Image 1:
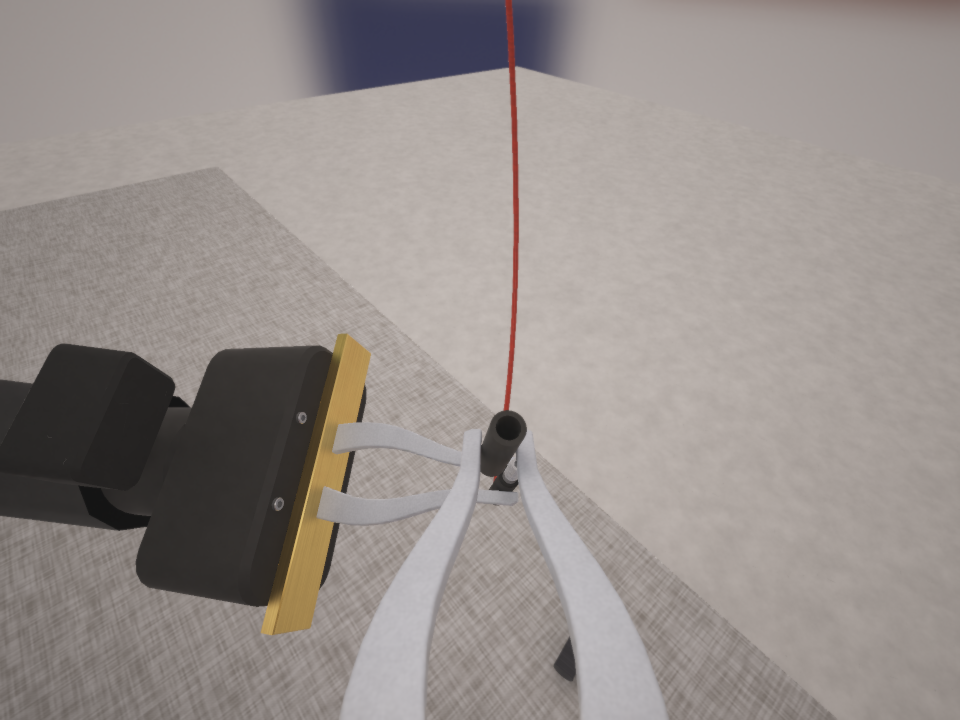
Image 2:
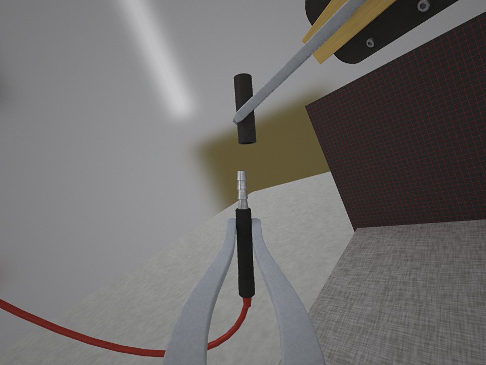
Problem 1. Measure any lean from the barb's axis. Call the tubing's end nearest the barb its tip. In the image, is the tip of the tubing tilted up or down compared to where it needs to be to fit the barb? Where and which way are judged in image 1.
down
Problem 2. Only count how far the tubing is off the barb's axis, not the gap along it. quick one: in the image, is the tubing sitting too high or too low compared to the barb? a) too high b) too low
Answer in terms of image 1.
b
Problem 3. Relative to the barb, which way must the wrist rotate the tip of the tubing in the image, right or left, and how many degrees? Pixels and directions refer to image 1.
Right, 2 degrees
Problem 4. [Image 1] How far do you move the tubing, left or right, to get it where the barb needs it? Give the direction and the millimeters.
10 mm right
